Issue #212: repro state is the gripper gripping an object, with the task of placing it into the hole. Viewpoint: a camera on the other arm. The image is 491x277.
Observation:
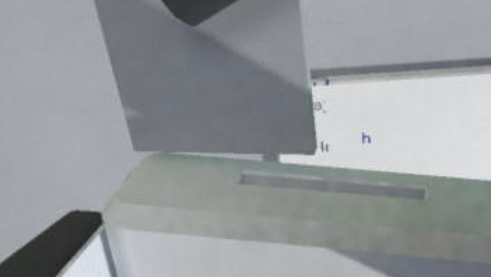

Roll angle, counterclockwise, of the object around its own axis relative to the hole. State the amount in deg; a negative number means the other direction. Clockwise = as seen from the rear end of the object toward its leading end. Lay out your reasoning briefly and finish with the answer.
Across its leading end, its midline runs from [137, 148] to [316, 152]
Matched to the hole, that would run from [138, 146] to [315, 153]
So it's rolled about 2° counterclockwise
Answer: 2
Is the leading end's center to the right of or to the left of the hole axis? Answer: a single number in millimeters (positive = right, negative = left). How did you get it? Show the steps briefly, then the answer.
Leading end at [225, 150], hole at [331, 184]
Gap along the axis ≈ 3.4 mm
Pushed straight in, it lands at [228, 173]
Its miss has a component of 101.9 px left
Scale that way ≈ 7.57 px/mm
Offset = 101.9 / 7.57 = 13.5 mm
Answer: -13.5
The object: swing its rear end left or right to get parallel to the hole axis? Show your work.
Leading end at [225, 150]
10 mm back along its center line: [212, 77]
If it were straight, that would be at [216, 77]
The difference has a component of 3.9 px left
At about 8.3 px/mm, that's 3.9 / 8.3 = 0.5 mm
Its rear end leans asin(0.5 / 10) = 3° that way, so its leading end points right
Answer: right
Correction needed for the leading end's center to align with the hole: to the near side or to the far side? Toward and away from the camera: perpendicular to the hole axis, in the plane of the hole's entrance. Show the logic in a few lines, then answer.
Leading end at [225, 150], hole at [331, 184]
Gap along the axis ≈ 3.4 mm
Pushed straight in, it lands at [228, 173]
Its miss has a component of 17.3 px to the far side
Scale that way ≈ 3.91 px/mm
Offset = 17.3 / 3.91 = 4.4 mm
Answer: near side
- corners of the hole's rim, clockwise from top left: [243, 171], [425, 187], [423, 198], [237, 182]
